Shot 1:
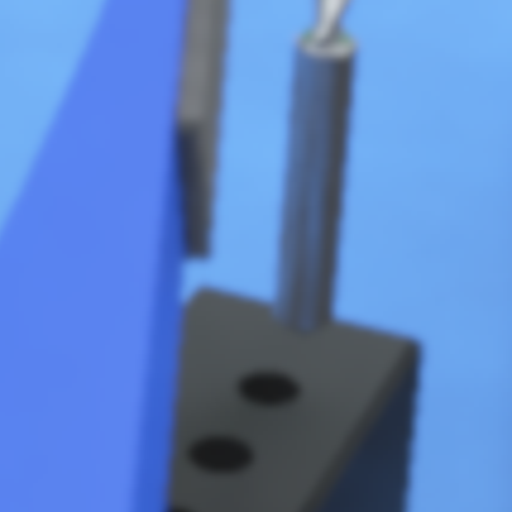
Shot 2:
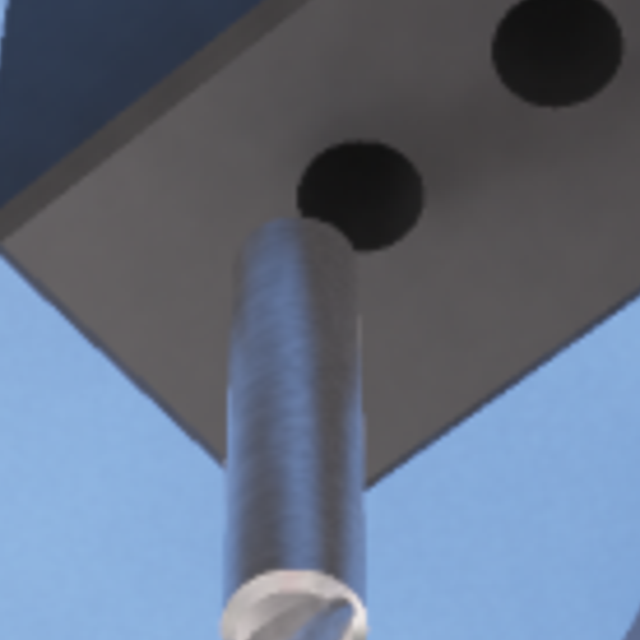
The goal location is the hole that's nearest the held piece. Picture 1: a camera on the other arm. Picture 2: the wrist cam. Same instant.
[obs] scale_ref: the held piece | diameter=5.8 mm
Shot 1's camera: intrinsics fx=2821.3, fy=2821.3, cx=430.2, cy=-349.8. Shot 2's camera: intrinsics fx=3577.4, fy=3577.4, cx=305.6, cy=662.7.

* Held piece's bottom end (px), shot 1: (303, 318)
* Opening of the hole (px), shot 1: (268, 388)
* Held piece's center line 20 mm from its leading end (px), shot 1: (319, 122)
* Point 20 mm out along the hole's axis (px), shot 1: (284, 193)
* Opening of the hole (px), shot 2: (360, 197)
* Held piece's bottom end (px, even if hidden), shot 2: (295, 266)
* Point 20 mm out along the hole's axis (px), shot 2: (366, 430)
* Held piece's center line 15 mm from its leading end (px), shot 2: (295, 448)
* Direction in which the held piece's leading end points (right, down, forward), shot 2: [0.00, -0.60, 0.80]
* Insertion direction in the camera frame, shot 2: [0.00, -0.60, 0.80]
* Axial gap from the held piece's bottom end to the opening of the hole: 6.6 mm
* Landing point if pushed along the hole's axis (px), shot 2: (296, 194)
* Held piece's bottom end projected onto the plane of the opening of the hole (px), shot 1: (298, 381)

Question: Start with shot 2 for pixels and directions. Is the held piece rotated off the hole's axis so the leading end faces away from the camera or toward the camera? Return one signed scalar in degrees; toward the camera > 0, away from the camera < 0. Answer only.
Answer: 0

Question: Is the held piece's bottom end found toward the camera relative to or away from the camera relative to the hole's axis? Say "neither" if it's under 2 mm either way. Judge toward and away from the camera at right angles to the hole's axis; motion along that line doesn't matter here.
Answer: neither

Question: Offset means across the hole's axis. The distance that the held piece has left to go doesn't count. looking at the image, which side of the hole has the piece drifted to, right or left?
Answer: left

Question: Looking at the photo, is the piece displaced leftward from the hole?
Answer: Yes
